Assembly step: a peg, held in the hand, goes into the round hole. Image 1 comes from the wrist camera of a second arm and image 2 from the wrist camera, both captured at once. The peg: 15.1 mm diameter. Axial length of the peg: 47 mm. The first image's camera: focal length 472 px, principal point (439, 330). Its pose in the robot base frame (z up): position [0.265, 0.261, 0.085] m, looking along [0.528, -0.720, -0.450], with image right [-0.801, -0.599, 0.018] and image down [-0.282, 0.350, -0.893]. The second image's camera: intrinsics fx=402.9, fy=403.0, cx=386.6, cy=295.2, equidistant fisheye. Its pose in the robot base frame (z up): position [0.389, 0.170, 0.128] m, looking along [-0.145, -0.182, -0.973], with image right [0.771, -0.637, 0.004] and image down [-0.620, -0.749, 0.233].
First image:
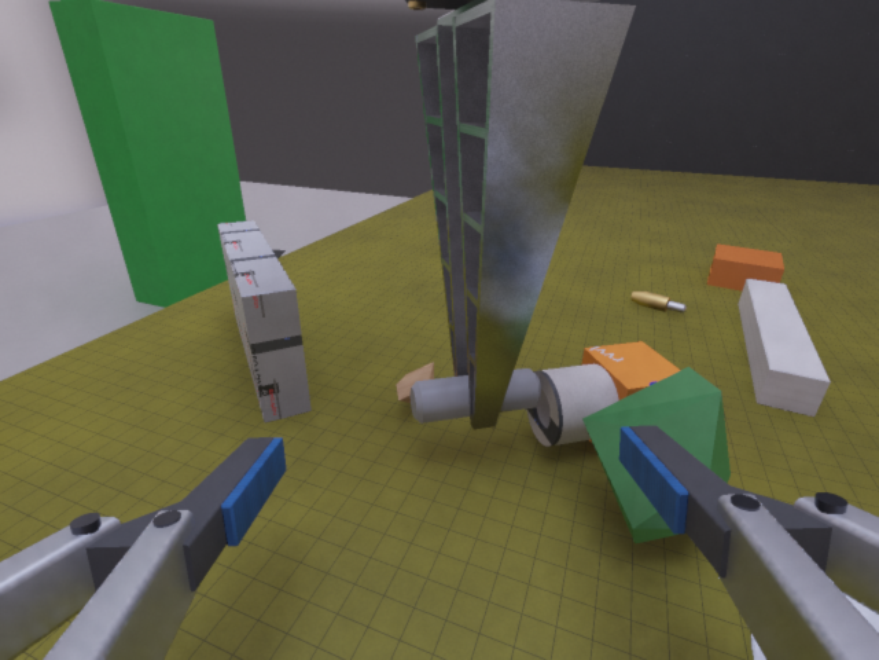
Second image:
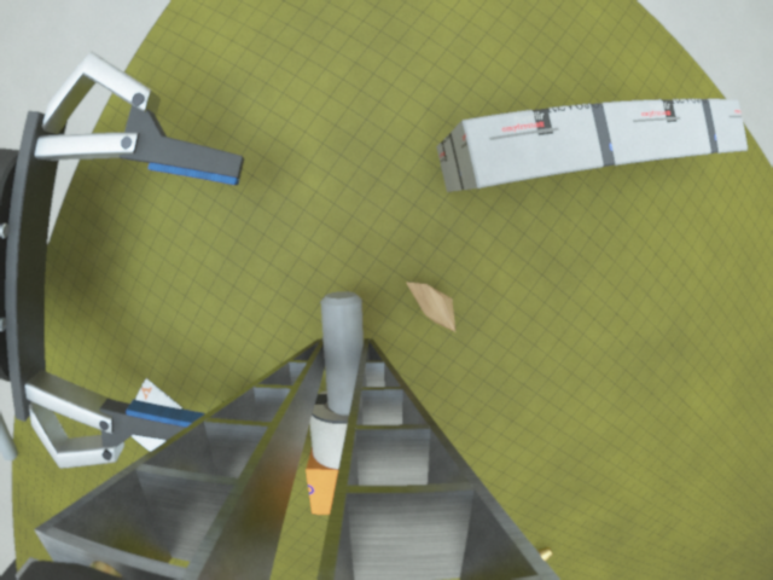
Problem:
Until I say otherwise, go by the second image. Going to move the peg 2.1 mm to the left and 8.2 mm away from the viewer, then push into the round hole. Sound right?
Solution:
Yes. It's already straight, so go ahead.
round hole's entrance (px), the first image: (540, 408)
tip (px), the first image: (534, 387)
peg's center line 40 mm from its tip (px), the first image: (433, 400)
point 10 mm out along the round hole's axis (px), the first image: (516, 411)
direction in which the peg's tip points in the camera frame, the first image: [0.97, -0.09, 0.24]
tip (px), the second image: (347, 408)
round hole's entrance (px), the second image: (341, 403)
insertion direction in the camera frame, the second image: [0.01, 0.97, 0.23]
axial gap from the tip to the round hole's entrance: 2.1 mm
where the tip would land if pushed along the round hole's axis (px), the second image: (347, 412)
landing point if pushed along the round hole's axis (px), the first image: (539, 386)
